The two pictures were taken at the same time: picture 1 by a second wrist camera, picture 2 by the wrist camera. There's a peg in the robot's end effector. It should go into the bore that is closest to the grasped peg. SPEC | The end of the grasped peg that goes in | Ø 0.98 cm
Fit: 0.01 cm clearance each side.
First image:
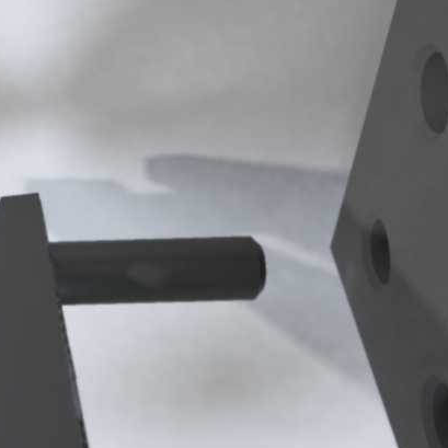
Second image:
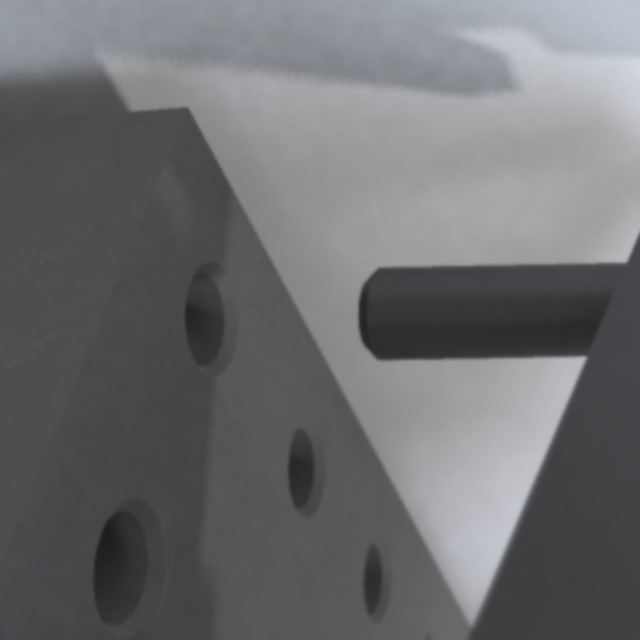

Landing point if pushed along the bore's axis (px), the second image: (208,324)
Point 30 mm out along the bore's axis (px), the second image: (488,300)
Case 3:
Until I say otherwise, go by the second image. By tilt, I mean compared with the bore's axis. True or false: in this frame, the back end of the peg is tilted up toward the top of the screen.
False
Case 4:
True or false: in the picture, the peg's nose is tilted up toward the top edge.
True
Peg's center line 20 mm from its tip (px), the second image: (557,310)
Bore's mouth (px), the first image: (375,252)
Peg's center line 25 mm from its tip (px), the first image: (95,272)
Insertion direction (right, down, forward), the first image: [1.00, -0.07, -0.07]
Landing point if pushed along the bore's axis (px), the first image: (376,259)
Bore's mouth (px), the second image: (212,318)
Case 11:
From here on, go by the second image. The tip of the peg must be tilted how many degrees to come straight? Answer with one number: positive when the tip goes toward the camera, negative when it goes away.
-2.9°
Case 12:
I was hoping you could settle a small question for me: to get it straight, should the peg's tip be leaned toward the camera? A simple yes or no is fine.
No
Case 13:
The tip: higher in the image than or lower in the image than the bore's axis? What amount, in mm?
Lower, 1 mm
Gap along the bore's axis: 17 mm
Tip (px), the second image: (368,314)
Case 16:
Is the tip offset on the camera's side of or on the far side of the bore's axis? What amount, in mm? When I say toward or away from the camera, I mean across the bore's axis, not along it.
Camera's side, 1 mm
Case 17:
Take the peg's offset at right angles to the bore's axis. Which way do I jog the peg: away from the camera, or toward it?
away
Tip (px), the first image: (259,267)
